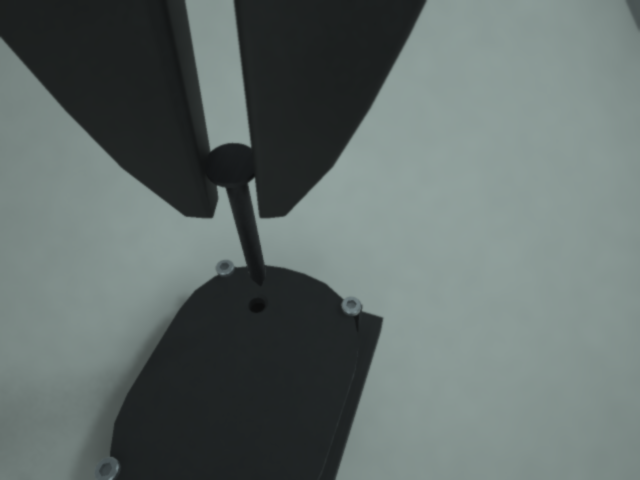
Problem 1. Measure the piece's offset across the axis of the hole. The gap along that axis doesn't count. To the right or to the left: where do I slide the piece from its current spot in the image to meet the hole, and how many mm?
To the left, 2.0 mm
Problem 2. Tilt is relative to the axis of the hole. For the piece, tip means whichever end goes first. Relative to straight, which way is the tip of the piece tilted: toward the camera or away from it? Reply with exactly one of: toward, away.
away
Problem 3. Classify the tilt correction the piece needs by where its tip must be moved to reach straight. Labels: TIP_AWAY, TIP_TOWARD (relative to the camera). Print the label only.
TIP_TOWARD
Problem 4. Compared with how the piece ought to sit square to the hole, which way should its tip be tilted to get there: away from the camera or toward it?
Toward it
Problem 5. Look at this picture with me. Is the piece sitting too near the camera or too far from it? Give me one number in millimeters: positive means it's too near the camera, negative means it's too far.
+3.7 mm
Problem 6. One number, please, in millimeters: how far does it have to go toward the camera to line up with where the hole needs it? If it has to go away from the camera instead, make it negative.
-3.7 mm
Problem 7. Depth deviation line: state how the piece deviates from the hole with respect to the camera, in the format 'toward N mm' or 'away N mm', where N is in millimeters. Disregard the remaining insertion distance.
toward 3.7 mm
